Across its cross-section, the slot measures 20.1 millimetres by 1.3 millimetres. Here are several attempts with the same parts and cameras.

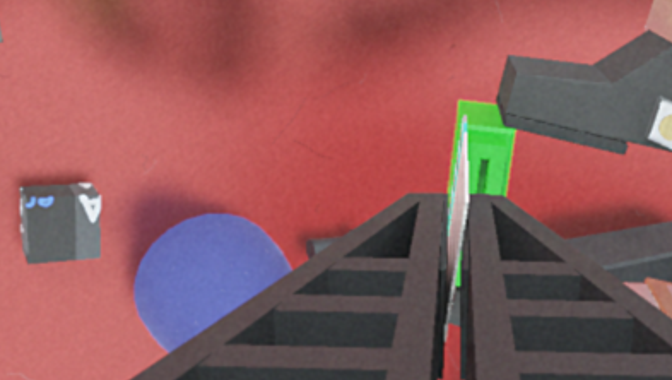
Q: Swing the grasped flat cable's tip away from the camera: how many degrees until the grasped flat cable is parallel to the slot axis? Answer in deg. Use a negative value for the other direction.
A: +0.5

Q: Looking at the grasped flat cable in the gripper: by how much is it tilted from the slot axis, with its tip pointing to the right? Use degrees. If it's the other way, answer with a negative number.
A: 0.0

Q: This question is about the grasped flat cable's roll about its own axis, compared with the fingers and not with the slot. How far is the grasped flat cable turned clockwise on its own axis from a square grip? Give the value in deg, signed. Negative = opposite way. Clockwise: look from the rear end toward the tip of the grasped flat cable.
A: +6.9
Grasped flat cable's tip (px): (455, 174)
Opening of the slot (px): (477, 217)
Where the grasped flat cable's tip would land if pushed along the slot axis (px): (456, 167)
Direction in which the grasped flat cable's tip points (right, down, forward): [0.00, -0.36, 0.93]

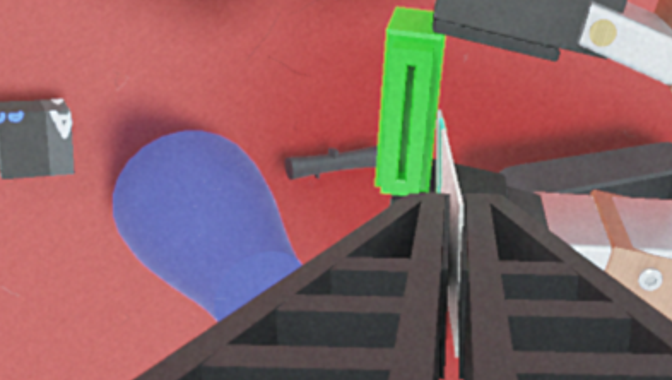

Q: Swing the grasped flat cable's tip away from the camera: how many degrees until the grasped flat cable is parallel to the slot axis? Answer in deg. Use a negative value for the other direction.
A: -4.1

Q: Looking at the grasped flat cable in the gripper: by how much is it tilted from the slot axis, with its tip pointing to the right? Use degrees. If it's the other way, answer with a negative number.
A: -5.2

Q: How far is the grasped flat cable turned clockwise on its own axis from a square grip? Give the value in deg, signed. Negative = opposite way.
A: -0.2
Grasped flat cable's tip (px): (438, 170)
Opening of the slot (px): (405, 125)
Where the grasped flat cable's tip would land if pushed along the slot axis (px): (440, 149)
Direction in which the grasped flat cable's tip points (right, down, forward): [-0.09, -0.38, 0.92]

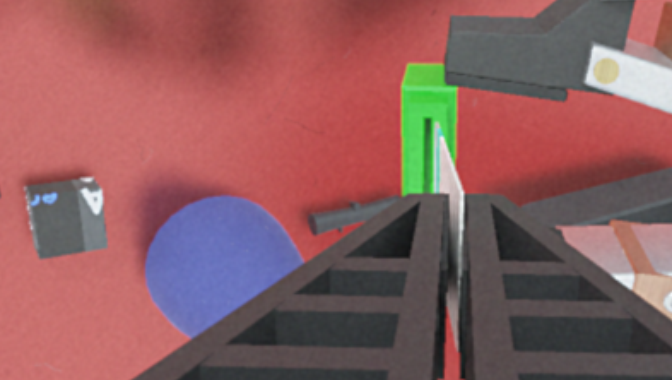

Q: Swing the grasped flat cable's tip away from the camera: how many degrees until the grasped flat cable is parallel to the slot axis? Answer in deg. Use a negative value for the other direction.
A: -5.4

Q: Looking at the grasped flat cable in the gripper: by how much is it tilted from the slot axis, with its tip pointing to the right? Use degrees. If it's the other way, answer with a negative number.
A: -5.3

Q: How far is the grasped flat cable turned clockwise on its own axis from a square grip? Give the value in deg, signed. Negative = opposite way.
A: -0.3
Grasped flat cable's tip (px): (435, 183)
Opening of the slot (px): (427, 174)
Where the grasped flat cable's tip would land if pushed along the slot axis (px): (437, 157)
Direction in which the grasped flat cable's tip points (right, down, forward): [-0.10, -0.31, 0.95]

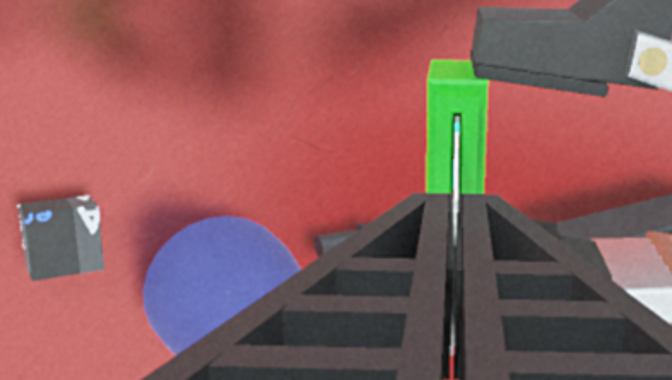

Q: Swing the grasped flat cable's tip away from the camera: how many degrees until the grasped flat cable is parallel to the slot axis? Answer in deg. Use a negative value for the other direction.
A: 0.0

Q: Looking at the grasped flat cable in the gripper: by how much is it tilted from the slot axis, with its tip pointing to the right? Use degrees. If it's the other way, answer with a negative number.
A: 0.0

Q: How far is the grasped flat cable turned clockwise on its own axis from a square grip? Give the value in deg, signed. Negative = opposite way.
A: 0.0
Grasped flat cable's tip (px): (455, 176)
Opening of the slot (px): (455, 175)
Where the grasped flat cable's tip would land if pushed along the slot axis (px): (455, 175)
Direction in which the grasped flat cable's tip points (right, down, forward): [0.00, -0.35, 0.94]

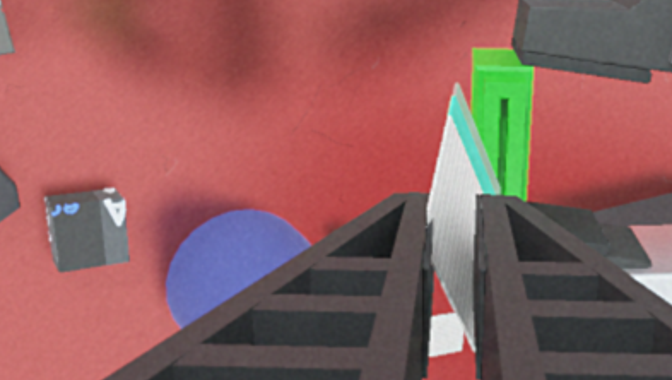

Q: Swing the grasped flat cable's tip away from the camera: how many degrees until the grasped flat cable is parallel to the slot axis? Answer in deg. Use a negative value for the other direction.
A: +14.0

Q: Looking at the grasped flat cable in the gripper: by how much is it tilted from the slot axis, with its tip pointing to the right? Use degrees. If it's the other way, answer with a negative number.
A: +7.4

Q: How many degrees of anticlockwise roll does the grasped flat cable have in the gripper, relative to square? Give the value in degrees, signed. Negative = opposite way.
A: +21.8
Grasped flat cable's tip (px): (478, 137)
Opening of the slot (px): (502, 161)
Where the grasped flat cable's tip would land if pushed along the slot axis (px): (477, 131)
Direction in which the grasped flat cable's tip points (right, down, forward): [0.10, -0.58, 0.81]

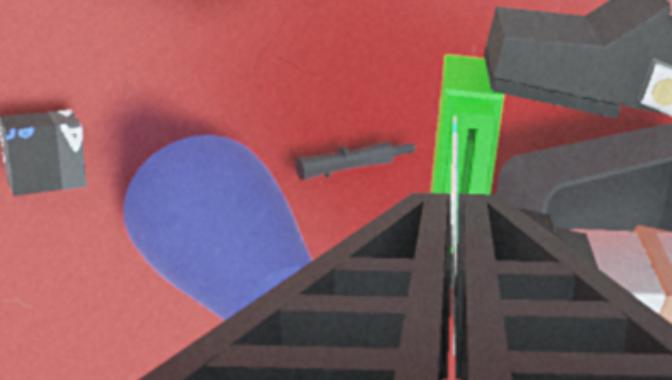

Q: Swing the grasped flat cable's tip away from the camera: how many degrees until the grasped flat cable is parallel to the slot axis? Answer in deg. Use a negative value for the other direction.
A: -8.6

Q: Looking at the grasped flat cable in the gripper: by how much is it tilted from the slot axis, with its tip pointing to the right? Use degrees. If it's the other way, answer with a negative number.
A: +0.5

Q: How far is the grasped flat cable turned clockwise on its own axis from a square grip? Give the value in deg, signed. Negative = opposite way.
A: -1.7
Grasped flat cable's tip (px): (455, 176)
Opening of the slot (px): (465, 186)
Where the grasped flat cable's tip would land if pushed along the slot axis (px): (455, 168)
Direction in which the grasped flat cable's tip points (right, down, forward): [0.00, -0.35, 0.94]

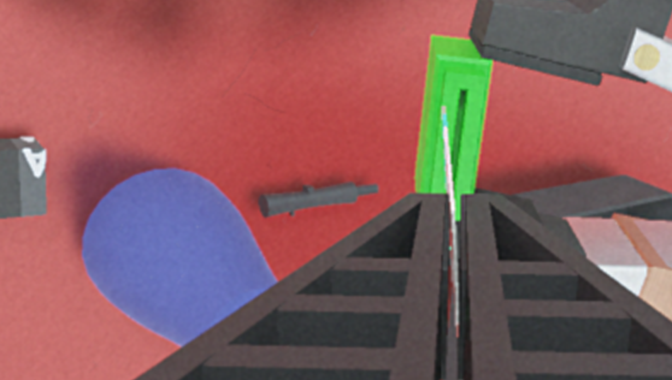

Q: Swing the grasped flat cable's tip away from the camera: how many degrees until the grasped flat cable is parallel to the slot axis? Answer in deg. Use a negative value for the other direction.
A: +1.3

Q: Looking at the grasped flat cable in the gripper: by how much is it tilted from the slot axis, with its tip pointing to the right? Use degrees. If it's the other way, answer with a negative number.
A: +2.1

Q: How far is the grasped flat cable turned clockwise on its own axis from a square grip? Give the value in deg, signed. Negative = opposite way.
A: -3.7
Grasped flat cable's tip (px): (446, 165)
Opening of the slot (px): (456, 149)
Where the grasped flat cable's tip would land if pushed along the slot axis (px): (443, 148)
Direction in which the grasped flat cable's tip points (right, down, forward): [-0.05, -0.41, 0.91]

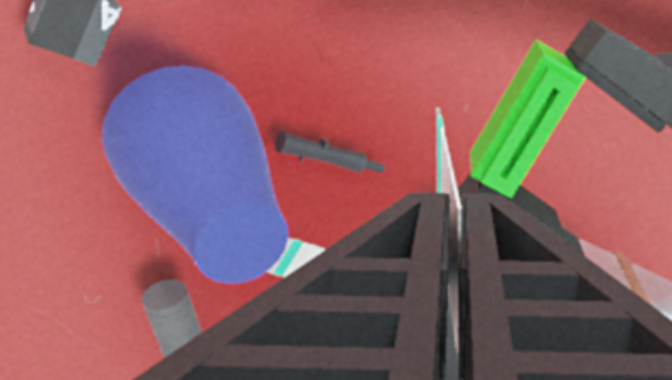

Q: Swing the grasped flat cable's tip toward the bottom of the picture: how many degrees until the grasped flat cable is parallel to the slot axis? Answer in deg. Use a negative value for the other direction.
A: +3.1

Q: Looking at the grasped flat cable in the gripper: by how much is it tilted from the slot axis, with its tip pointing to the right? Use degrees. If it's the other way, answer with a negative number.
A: -5.2

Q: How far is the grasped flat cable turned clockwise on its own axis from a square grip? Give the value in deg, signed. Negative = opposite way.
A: -1.3
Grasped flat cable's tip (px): (437, 167)
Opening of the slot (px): (529, 135)
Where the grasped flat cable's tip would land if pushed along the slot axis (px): (442, 121)
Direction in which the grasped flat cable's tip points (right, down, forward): [-0.09, -0.40, 0.91]
